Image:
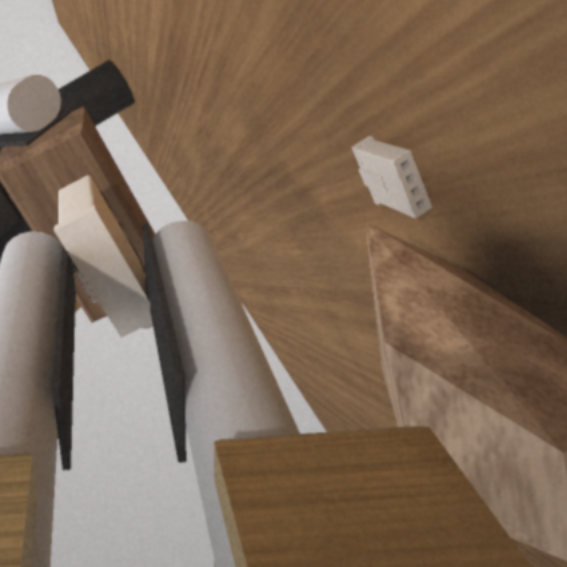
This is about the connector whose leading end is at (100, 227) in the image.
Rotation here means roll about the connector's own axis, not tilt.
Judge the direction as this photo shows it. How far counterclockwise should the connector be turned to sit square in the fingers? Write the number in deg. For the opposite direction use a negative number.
-23.6
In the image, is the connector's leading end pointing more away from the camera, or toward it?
Away
